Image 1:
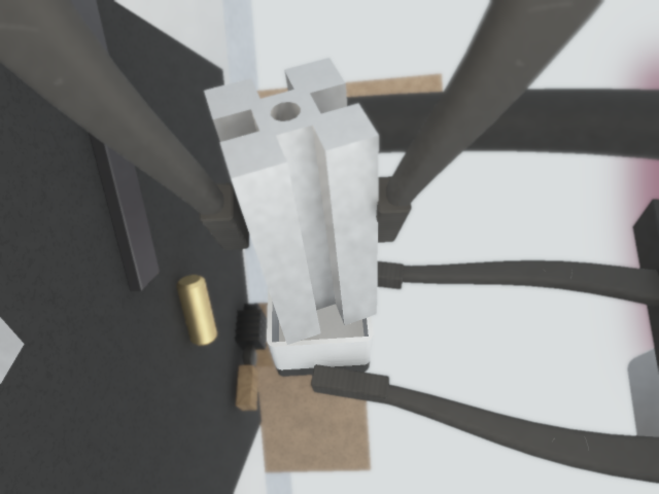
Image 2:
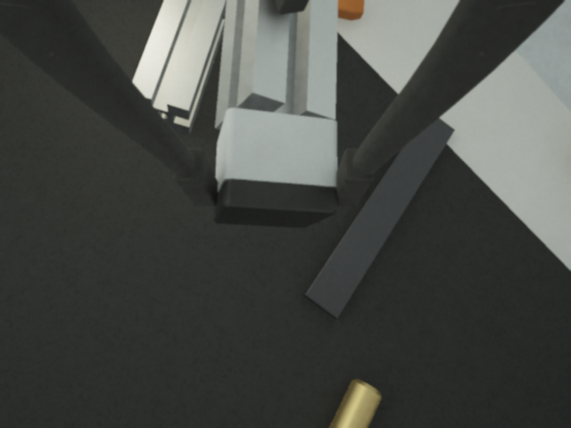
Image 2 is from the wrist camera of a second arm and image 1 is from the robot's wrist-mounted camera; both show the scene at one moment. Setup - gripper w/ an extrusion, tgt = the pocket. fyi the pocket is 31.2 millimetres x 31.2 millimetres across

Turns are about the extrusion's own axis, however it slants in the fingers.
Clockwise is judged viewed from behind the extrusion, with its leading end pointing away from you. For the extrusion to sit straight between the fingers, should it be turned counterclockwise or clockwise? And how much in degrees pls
16° clockwise
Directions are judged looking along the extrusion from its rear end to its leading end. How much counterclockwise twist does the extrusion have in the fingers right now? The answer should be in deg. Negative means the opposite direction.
16
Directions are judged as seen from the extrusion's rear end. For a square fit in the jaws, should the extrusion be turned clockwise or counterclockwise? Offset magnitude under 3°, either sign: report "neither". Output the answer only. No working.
clockwise
